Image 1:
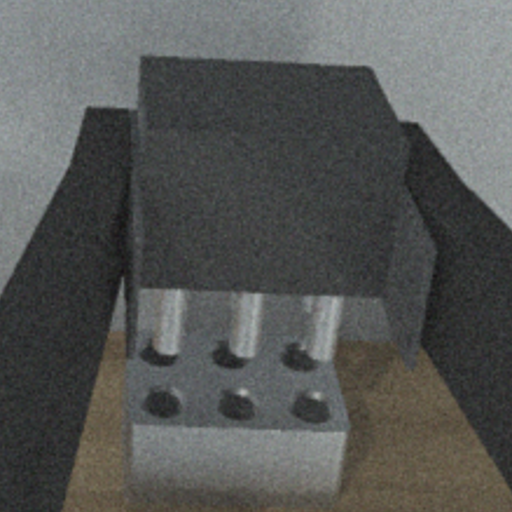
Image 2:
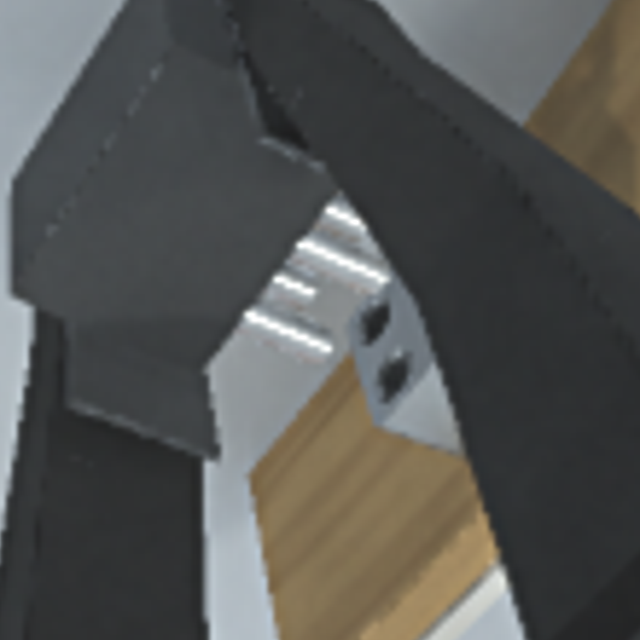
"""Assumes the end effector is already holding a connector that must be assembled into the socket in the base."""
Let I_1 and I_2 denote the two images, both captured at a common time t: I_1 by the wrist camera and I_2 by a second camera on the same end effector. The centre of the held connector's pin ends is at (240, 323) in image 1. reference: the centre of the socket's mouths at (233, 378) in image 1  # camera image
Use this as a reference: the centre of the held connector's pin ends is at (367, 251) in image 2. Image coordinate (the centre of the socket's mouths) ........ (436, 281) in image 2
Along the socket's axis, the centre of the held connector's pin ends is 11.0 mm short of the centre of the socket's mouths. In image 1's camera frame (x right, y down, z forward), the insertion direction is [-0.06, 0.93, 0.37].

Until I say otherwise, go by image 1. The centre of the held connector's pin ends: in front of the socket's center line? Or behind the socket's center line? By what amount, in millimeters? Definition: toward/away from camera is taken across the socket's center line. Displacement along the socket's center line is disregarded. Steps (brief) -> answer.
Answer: Image 1: leading end at (240, 323), socket at (233, 378)
Image 2: leading end at (367, 251), socket at (436, 281)
Let g be the gap along the axis, d the offset away from image 1's camera, and s the offset to the right in image 1
s ≈ 0.0 mm
In image 1 it looks 8.5 mm out along the axis: 0.77 g + 0.63 d = 8.5
In image 2 it looks 0.0 mm across the axis (down is positive): -0.58 d - 0.81 s = 0.0
Solving: g = 11.0 mm, d = 0.0 mm
Answer: 0.0 mm
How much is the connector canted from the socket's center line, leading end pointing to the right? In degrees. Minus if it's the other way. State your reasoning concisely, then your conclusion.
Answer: Leading end at (240, 323)
30 mm back along its center line: (259, 160)
If it were straight, that would be at (259, 160)
The difference has a component of 0.0 px to the right
At about 6.64 px/mm, that's 0.0 / 6.64 = 0.0 mm
Its back end leans asin(0.0 / 30) = 0° that way
Answer: 0
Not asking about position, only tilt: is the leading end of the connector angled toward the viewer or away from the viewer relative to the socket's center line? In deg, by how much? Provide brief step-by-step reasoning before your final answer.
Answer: If it were straight, the connector would be seen about 53° from end-on
It's seen about 53° from end-on
Its back end leans 53 - 53 = 0°
Answer: 0°
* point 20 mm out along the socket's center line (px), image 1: (245, 276)
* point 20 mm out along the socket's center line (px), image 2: (309, 224)
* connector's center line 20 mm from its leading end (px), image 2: (234, 190)
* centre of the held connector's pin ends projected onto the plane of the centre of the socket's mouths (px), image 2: (436, 281)
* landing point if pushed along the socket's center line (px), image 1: (233, 378)
